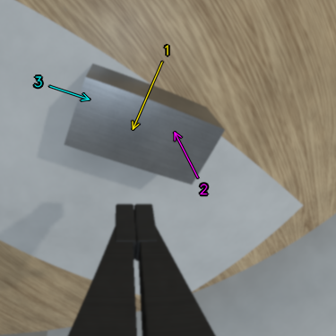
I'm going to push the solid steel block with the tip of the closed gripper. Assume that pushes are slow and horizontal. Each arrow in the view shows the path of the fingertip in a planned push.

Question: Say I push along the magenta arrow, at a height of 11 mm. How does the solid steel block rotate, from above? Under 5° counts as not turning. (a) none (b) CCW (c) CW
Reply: b
